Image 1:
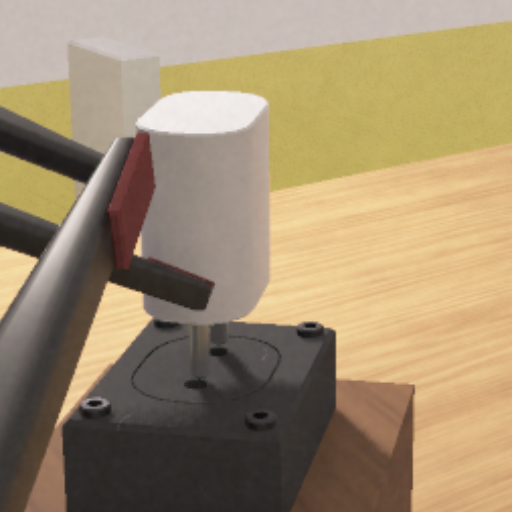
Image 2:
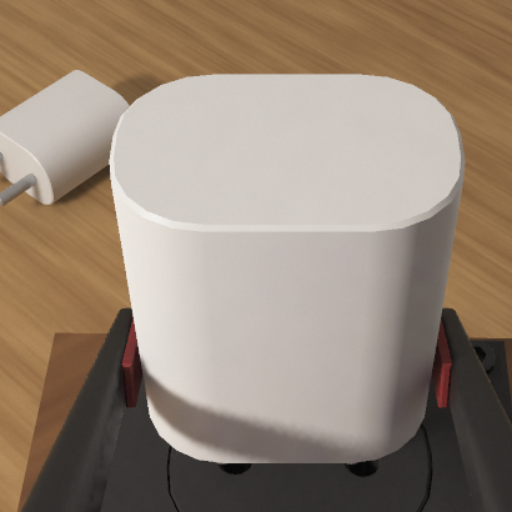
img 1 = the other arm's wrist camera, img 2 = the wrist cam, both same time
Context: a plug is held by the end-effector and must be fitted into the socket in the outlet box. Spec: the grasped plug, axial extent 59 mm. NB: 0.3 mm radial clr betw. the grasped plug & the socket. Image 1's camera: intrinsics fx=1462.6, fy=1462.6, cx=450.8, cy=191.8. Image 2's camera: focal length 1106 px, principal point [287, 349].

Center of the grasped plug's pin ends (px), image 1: [210, 358]
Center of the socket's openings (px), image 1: [207, 367]
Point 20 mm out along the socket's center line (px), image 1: [205, 286]
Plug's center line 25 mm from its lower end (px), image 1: [207, 257]
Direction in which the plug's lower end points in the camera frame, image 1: [-0.03, 0.95, 0.31]
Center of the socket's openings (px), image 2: [299, 460]
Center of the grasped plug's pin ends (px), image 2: [287, 453]
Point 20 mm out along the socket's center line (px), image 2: [297, 379]
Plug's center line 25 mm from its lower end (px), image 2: [287, 347]
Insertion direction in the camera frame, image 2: [0.02, 0.63, 0.78]
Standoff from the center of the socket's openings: 1.6 mm
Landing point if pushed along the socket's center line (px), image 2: [287, 459]
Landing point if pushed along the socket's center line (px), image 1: [210, 364]
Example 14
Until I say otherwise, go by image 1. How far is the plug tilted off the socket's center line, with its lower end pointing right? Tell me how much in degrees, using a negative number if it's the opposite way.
0
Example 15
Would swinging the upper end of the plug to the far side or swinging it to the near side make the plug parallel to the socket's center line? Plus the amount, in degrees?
1 degree to the far side
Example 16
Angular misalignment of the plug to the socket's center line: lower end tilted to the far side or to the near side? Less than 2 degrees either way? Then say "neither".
neither
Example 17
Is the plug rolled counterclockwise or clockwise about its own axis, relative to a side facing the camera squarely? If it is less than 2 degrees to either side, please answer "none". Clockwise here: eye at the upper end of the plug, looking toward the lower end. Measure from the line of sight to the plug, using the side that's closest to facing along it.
Clockwise
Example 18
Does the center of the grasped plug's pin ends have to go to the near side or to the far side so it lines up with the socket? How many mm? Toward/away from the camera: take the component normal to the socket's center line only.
1.7 mm to the near side
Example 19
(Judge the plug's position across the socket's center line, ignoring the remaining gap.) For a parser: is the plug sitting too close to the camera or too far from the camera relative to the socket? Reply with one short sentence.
It is too far from the camera.
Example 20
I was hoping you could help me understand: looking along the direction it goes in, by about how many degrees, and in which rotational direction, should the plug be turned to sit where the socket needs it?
2° clockwise
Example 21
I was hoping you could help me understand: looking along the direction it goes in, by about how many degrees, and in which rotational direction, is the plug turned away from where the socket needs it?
2° counterclockwise
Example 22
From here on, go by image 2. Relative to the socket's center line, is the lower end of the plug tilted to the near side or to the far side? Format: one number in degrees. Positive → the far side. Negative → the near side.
0
